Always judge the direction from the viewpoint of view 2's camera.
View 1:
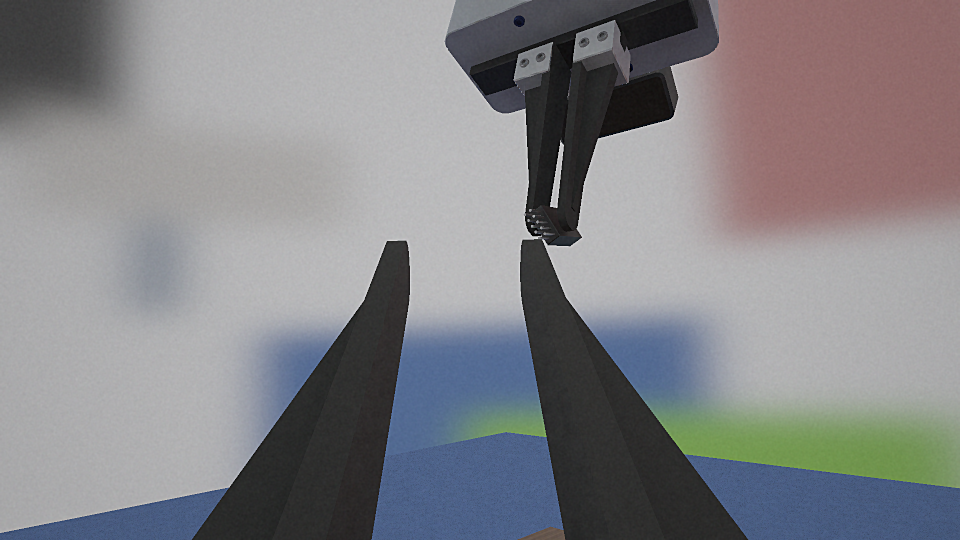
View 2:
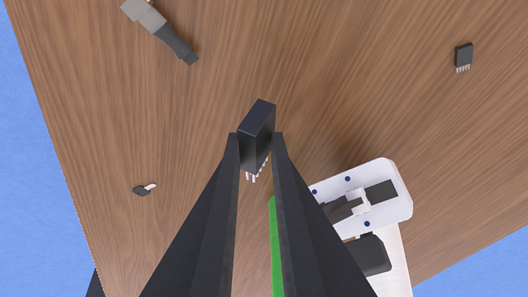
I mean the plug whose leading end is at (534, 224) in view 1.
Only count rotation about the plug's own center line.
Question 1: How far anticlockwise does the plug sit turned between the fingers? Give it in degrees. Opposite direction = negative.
-27

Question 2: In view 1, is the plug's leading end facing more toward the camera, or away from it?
toward
